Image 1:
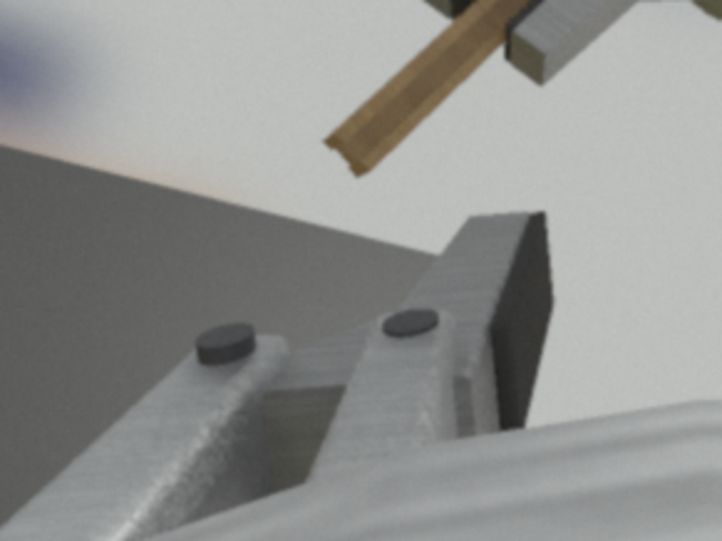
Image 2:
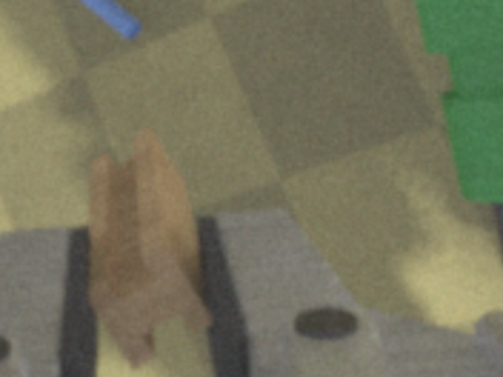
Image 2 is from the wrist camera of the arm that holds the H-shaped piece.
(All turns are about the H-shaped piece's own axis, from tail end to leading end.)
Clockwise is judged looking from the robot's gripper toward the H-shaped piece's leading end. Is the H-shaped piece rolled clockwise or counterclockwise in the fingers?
Counterclockwise
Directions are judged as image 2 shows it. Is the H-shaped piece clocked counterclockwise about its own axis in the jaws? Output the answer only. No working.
Yes
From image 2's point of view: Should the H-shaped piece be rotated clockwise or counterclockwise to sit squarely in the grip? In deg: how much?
27 degrees clockwise
